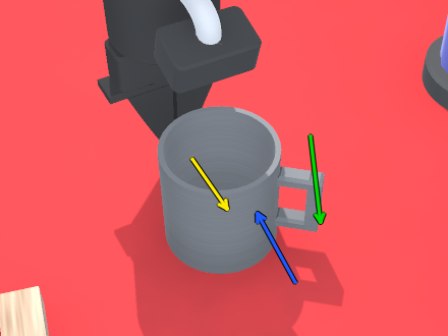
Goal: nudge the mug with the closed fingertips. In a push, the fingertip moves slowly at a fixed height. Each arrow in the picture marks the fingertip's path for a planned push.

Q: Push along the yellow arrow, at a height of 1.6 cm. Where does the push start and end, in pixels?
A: From (192, 158) to (227, 208)

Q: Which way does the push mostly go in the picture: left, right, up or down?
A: down

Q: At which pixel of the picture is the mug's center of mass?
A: (229, 198)

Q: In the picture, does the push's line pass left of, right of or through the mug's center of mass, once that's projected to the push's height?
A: Through it

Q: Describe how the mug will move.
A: It slides along with almost no turn.
